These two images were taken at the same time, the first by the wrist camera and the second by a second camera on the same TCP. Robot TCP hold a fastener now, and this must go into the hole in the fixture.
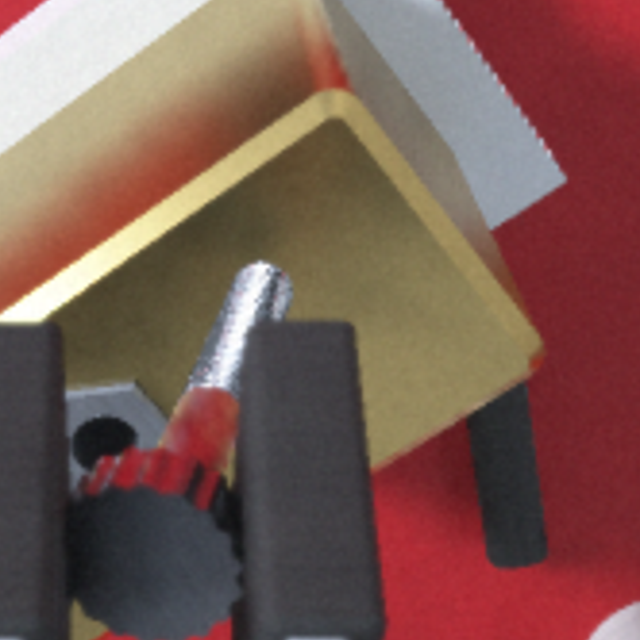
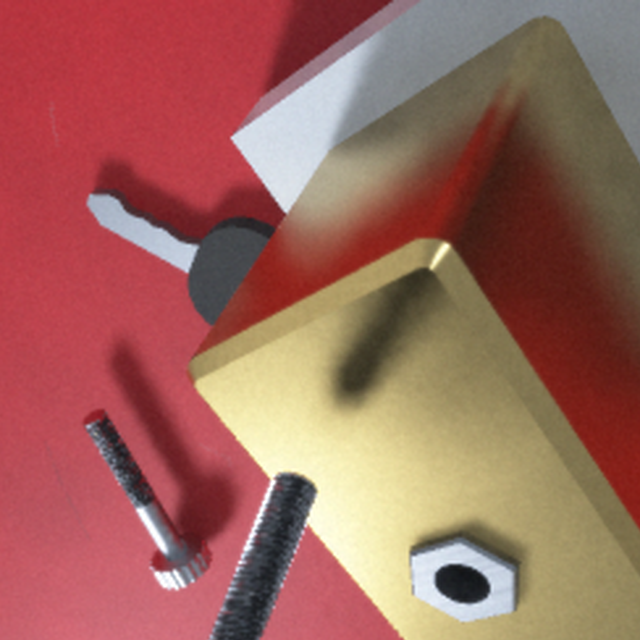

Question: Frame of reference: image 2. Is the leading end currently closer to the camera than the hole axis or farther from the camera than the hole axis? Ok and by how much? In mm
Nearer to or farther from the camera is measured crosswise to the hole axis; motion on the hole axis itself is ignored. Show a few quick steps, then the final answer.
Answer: Image 2: leading end at (296, 484), hole at (461, 584)
Image 1: leading end at (264, 288), hole at (105, 446)
Let g be the gap along the axis, d the offset away from image 2's camera, and s the offset to the right in image 2
s ≈ -19.9 mm
In image 2 it looks -4.3 mm out along the axis: 0.75 g + 0.66 d + 0.07 s = -4.3
In image 1 it looks 12.4 mm across the axis (right is positive): -0.98 d - 0.2 s = 12.4
Solving: g = 3.7 mm, d = -8.6 mm
So: closer, 8.6 mm
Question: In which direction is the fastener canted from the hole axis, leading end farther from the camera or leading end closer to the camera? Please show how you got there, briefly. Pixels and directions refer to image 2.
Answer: If it were straight, the fastener would be seen about 47° from end-on
It's seen about 61° from end-on
Its rear end leans 61 - 47 = 14° farther from the camera, so its leading end points closer to the camera
So: closer
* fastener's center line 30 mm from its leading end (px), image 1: (178, 489)
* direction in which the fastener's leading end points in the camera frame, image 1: [0.25, -0.44, 0.86]
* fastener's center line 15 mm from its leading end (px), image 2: (246, 610)
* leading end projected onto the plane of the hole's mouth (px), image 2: (308, 460)
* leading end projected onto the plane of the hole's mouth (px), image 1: (260, 268)
